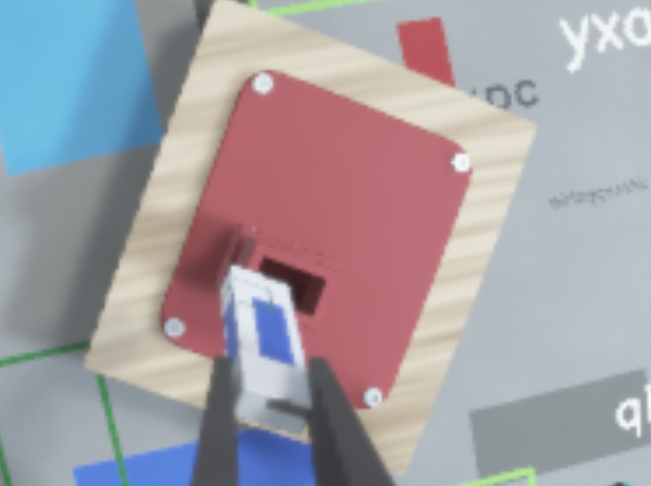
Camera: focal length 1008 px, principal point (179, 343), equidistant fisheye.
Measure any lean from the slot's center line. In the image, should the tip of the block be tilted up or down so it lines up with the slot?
down
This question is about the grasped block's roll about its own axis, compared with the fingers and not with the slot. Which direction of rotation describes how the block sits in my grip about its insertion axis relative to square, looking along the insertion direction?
Clockwise
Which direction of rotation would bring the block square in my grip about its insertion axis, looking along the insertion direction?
Counterclockwise
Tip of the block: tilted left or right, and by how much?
Right by 3°
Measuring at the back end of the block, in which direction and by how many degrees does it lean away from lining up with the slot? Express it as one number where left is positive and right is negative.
+3°
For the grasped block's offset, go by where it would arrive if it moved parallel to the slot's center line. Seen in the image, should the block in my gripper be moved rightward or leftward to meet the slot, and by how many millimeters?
Rightward, 11.4 mm
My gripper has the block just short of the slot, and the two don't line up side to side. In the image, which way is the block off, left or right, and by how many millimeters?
Left, 11.4 mm
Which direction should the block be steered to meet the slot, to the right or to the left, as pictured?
It should be steered to the right.
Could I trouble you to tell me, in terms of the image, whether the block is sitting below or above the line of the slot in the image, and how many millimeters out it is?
Above, 2.4 mm
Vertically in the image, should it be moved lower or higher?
Lower
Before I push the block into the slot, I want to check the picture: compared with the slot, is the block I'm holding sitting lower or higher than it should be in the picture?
higher
